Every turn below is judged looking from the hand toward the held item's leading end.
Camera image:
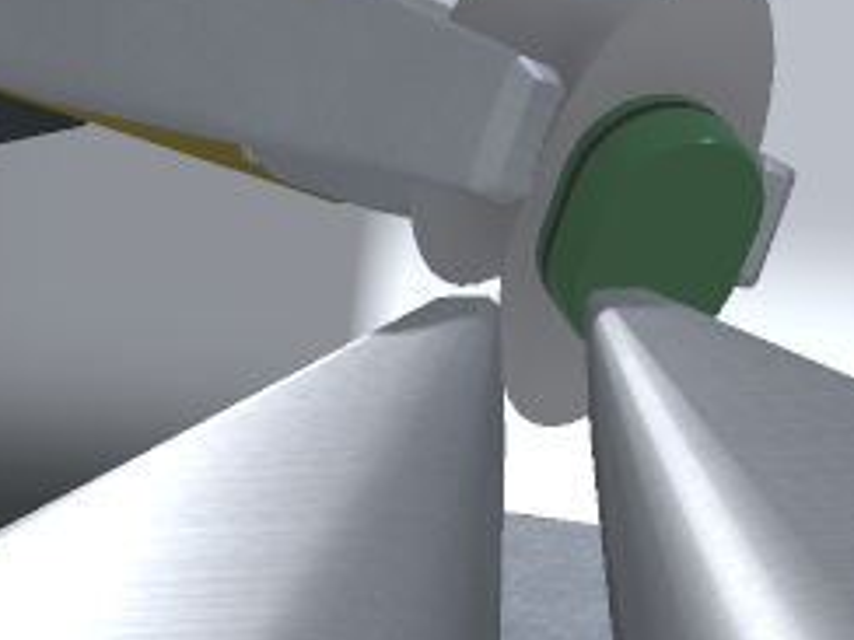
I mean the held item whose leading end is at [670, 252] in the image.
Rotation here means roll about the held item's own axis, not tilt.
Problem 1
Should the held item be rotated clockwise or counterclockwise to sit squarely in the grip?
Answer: Counterclockwise
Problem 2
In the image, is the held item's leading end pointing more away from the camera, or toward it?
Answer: Toward
